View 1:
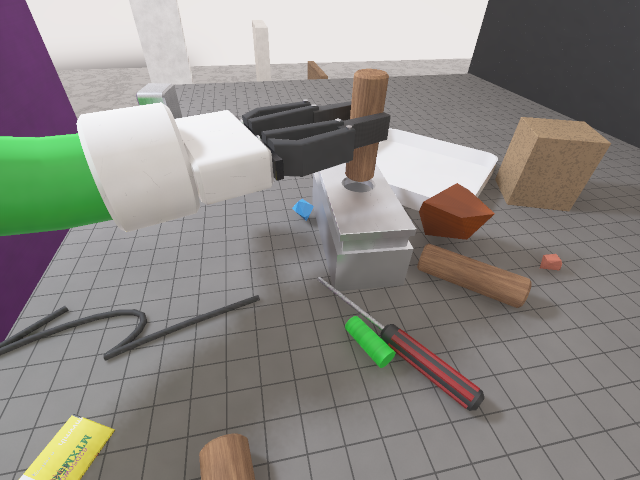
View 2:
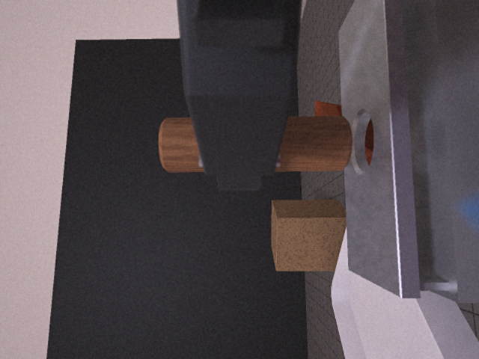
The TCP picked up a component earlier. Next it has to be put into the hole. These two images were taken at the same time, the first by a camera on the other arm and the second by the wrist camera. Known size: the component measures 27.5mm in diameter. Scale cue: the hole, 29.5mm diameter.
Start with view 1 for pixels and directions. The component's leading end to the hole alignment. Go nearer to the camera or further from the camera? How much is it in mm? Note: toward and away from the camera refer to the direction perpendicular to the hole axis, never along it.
Nearer, 0.5 mm

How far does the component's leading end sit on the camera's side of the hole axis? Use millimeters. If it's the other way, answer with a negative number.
-0.5

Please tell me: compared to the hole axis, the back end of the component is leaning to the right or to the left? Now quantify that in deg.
0 deg
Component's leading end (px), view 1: [359, 175]
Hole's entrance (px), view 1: [358, 183]
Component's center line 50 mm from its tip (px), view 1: [365, 123]
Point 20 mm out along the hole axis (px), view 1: [360, 164]
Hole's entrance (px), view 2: [360, 142]
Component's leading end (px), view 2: [344, 143]
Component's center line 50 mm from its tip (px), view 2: [245, 144]
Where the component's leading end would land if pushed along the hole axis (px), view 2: [360, 143]
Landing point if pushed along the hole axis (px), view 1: [358, 183]

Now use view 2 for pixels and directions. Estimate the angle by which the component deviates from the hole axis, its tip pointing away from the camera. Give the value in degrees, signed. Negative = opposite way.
0
